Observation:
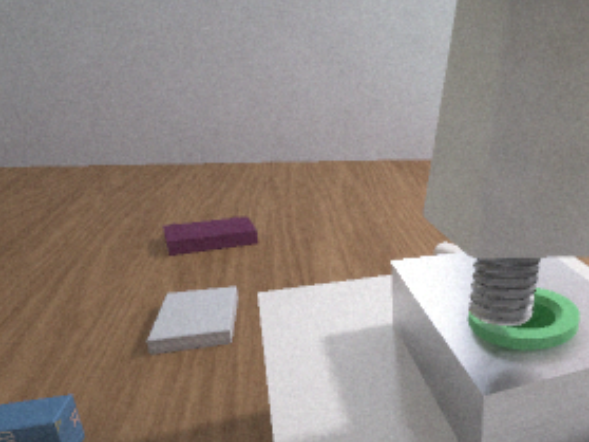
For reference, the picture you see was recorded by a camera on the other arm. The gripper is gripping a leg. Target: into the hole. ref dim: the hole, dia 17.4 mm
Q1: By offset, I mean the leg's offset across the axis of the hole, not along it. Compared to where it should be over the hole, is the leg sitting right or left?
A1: left

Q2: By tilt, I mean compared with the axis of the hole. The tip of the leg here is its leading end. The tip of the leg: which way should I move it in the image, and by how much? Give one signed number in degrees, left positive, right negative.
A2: -5°

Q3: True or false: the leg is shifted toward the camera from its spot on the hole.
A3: True

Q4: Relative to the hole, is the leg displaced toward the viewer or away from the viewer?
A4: Toward the viewer

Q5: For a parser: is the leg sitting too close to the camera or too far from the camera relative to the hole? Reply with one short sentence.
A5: It is too close to the camera.

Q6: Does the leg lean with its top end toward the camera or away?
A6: away

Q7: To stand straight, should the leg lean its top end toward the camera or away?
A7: toward
